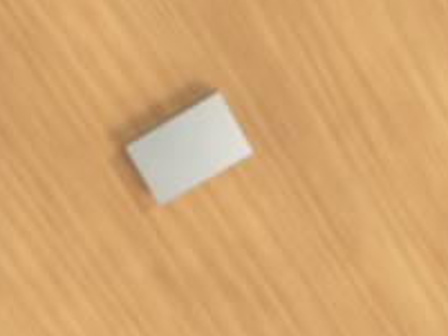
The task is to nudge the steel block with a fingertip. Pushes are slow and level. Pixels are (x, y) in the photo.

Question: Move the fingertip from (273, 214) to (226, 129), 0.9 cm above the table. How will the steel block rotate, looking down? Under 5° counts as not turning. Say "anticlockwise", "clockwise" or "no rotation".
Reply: anticlockwise
